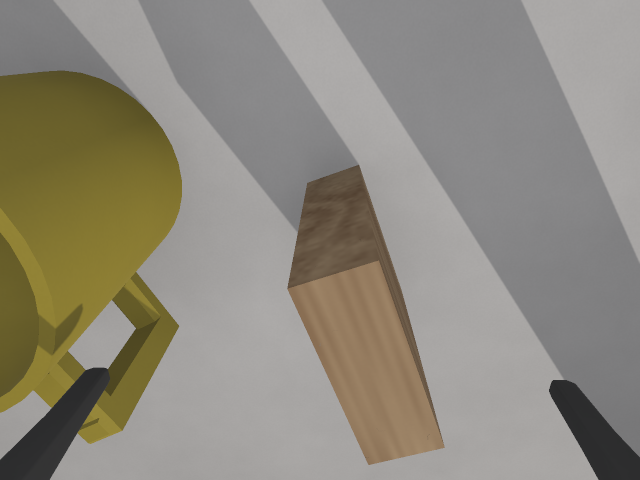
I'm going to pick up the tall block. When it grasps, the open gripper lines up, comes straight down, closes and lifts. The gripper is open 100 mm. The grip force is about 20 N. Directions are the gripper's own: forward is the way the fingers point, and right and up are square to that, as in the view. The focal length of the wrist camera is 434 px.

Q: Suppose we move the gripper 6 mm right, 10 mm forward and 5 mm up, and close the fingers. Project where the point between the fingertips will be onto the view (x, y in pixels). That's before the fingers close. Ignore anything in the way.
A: [354, 335]

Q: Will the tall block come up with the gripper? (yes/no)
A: yes

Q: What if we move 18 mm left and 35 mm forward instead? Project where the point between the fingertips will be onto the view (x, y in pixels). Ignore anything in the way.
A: [267, 296]

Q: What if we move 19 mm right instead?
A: [410, 382]

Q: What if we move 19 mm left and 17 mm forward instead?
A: [256, 333]
